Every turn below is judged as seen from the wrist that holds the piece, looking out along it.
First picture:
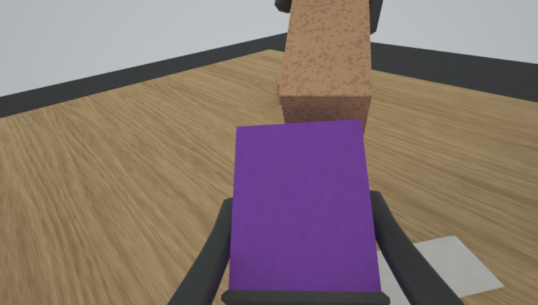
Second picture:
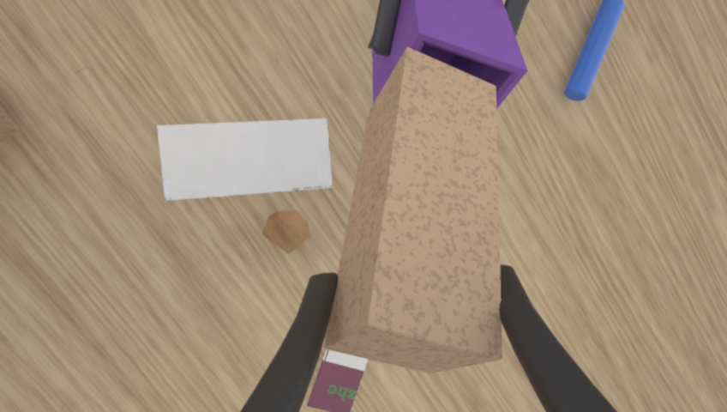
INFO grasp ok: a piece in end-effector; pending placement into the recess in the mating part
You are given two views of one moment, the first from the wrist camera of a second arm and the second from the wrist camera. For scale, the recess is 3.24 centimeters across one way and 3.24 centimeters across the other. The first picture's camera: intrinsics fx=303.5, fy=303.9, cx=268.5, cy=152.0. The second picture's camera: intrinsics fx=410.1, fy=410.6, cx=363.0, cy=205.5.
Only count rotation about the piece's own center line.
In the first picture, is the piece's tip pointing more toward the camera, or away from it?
toward
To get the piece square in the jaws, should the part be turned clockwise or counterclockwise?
counterclockwise
